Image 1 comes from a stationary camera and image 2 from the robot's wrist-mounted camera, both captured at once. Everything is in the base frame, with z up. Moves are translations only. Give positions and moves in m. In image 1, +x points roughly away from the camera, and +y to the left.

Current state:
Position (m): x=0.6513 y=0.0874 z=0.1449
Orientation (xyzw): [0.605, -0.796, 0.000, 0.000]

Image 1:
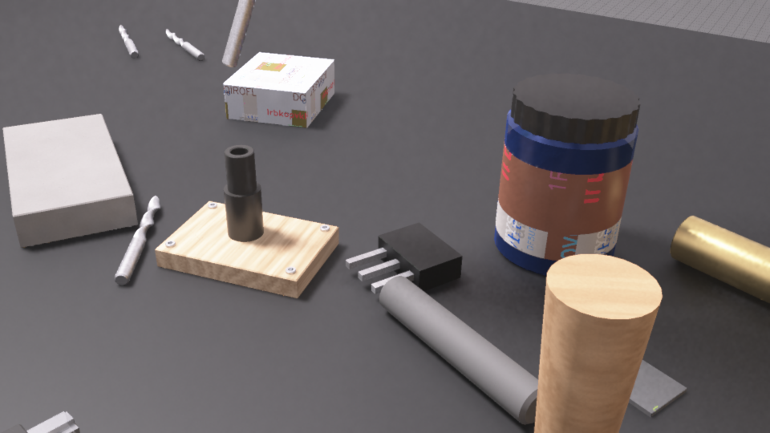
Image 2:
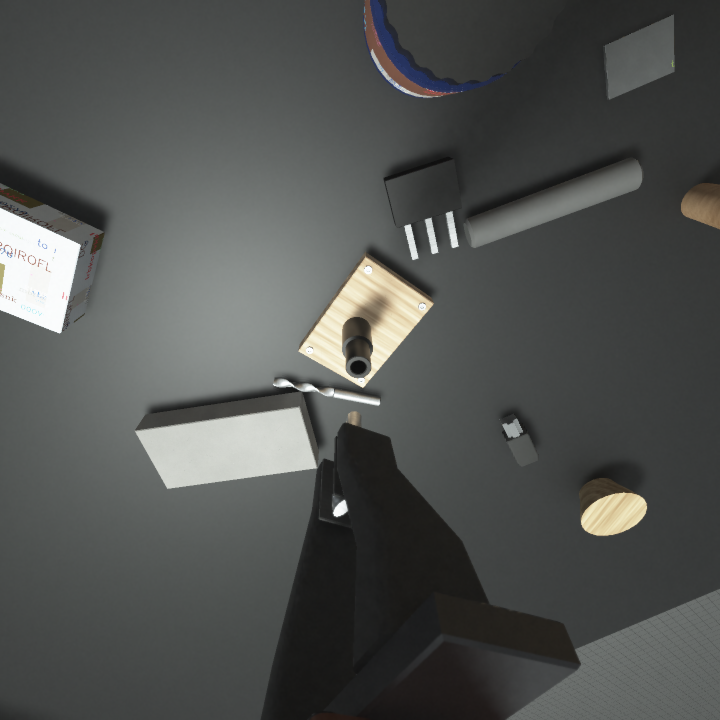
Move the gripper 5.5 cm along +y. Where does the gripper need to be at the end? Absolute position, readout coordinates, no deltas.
x=0.6513 y=0.1424 z=0.1449
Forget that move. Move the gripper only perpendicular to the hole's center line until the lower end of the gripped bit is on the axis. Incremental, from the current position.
x=-0.0028 y=-0.0016 z=0.0000
